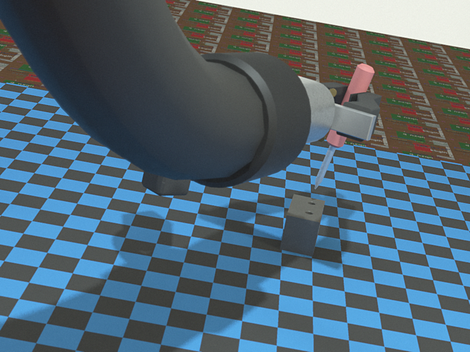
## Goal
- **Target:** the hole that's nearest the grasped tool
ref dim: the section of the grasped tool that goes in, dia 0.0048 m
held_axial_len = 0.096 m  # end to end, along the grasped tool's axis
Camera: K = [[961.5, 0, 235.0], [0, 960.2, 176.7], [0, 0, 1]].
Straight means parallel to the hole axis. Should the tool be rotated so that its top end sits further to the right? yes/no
no
